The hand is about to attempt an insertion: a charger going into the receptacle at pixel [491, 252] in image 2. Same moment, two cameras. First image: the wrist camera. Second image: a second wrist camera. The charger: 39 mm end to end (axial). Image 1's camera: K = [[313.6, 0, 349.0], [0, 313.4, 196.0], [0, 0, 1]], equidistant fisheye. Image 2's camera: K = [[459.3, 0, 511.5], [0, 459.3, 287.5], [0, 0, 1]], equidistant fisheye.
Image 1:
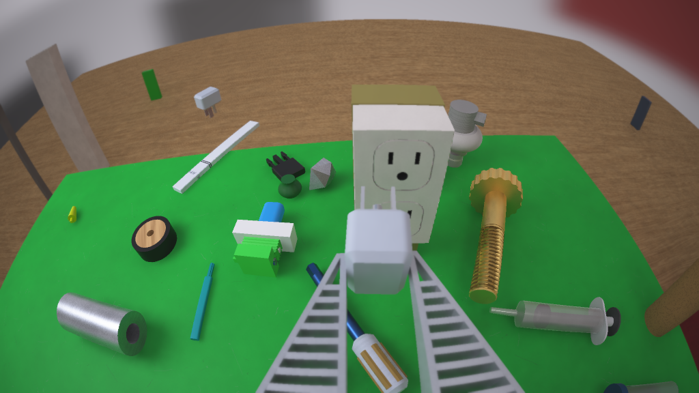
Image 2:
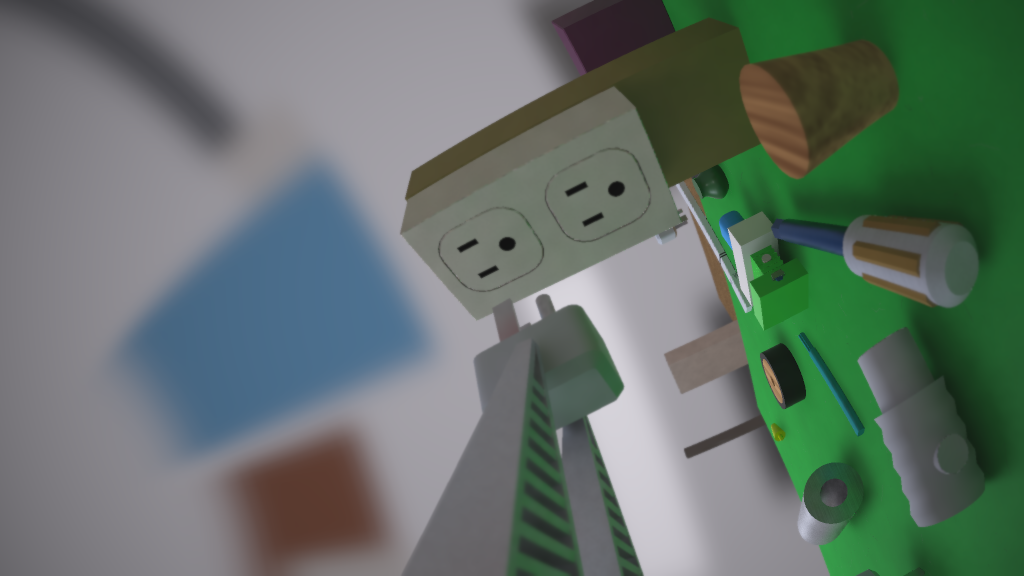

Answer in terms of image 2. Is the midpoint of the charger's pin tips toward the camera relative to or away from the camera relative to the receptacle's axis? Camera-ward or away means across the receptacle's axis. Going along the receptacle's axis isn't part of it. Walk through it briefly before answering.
Image 2: tip at (526, 308), receptacle at (491, 252)
Image 1: tip at (377, 198), receptacle at (403, 166)
Let g be the gap along the axis, d the offset away from image 2's camera, and s the offset to the right in image 2
s ≈ 8.9 mm
In image 2 it looks 18.0 mm out along the axis: 0.58 g + 0.81 d - 0.04 s = 18.0
In image 1 it looks 11.6 mm out along the axis: 0.64 g - 0.47 d + 0.61 s = 11.6
Solving: g = 17.2 mm, d = 10.3 mm
Answer: Away
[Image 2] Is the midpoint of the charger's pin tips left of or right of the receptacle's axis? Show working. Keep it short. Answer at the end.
Tip at (526, 308), receptacle at (491, 252)
Gap along the axis ≈ 17.2 mm
Pushed straight in, it lands at (521, 273)
Its miss has a component of 27.0 px right
Scale that way ≈ 3.02 px/mm
Offset = 27.0 / 3.02 = 8.9 mm
Answer: Right
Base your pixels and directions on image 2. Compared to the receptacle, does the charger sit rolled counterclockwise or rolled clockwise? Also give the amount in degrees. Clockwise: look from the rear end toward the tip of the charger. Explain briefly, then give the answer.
Across its tip, its midline runs from (503, 320) to (549, 295)
Matched to the receptacle, that would run from (503, 320) to (549, 295)
So it's rolled about 0°
Answer: 0 degrees
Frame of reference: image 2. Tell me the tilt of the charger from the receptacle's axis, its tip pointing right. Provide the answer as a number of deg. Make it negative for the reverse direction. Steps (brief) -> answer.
Tip at (526, 308)
30 mm back along its center line: (549, 381)
If it were straight, that would be at (537, 384)
The difference has a component of 12.5 px right
At about 3.78 px/mm, that's 12.5 / 3.78 = 3.3 mm
Its rear end leans asin(3.3 / 30) = 6° that way, so its tip points left
Answer: -6
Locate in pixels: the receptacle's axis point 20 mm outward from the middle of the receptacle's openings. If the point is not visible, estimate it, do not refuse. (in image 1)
(408, 196)
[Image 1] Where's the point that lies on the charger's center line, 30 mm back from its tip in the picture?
(377, 258)
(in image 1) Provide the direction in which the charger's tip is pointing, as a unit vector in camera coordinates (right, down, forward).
[0.05, -0.77, 0.64]
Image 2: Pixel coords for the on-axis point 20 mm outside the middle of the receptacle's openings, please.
(494, 291)
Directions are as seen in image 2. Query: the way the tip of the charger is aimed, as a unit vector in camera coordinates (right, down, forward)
[-0.18, -0.62, 0.77]
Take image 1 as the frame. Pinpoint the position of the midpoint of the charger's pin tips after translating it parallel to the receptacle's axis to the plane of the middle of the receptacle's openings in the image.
(375, 173)
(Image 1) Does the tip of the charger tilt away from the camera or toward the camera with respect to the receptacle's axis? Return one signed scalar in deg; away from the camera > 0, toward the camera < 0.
-6
